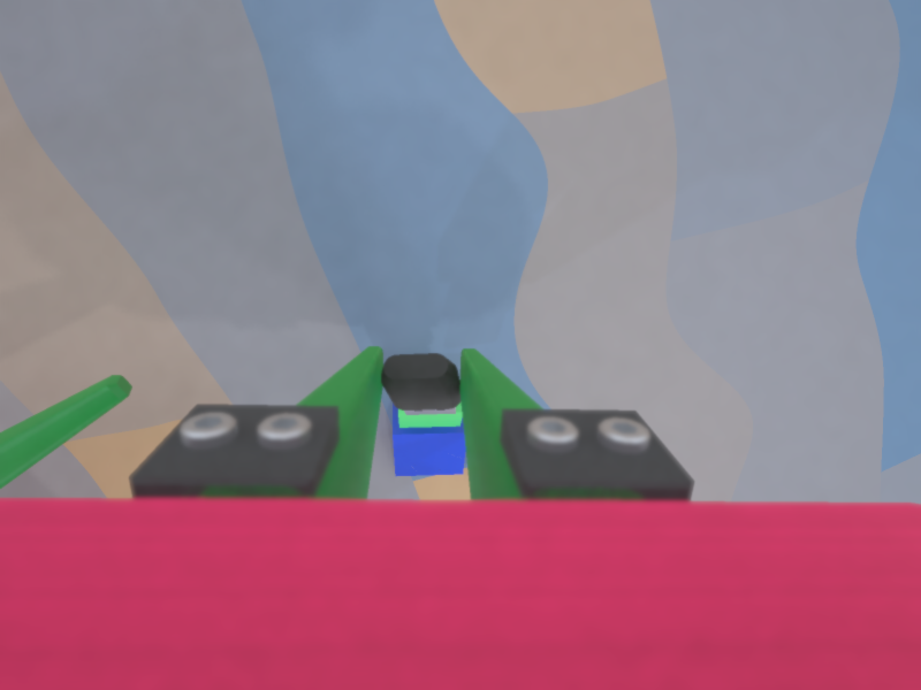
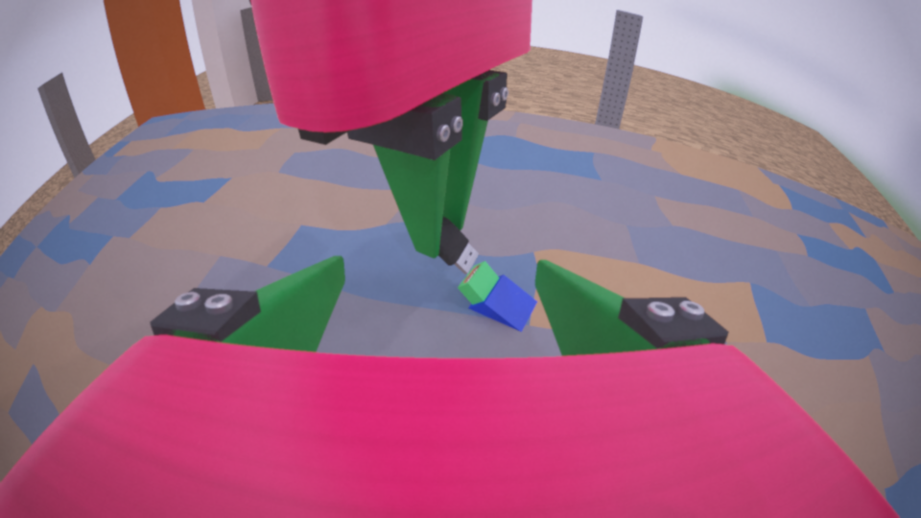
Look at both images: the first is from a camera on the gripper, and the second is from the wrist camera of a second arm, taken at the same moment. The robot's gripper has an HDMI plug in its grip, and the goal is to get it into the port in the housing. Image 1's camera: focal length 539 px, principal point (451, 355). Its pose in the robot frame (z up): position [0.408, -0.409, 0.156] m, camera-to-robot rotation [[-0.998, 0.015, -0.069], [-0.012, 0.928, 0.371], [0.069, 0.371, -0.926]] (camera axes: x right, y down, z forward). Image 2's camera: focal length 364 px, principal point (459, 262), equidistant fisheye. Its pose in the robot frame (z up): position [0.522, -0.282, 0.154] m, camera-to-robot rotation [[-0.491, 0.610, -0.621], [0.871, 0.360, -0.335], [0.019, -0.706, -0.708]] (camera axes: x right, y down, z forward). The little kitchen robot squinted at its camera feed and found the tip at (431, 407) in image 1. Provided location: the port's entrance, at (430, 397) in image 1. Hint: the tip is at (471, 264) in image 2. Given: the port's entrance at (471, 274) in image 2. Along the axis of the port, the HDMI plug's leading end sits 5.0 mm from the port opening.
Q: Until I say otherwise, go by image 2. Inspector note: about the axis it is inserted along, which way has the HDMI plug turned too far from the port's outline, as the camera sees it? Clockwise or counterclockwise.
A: clockwise
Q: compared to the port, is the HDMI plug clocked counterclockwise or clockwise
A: clockwise
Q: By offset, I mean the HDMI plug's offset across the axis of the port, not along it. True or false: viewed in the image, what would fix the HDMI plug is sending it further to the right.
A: False
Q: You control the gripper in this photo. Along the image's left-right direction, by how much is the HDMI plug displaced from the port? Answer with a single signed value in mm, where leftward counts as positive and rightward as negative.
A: -3 mm
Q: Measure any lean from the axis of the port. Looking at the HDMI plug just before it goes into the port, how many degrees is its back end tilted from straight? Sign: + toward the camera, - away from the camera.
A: +7°
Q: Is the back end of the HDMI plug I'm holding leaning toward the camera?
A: Yes.
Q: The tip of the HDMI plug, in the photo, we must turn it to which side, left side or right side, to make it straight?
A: left
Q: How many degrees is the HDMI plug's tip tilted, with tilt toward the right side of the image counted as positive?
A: 4°
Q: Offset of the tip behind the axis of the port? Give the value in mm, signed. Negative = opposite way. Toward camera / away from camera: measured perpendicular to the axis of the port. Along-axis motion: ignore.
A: -4
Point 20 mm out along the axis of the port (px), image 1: (432, 369)
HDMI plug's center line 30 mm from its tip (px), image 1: (416, 367)
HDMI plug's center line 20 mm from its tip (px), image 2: (444, 238)
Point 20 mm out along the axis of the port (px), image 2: (447, 245)
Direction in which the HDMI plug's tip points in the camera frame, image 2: [0.67, 0.66, 0.34]
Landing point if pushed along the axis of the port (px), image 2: (477, 271)
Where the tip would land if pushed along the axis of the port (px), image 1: (430, 413)
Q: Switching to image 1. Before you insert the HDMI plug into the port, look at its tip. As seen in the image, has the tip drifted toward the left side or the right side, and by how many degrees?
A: The right side, 8 degrees
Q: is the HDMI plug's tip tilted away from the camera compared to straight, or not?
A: yes
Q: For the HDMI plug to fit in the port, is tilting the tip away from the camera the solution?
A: No
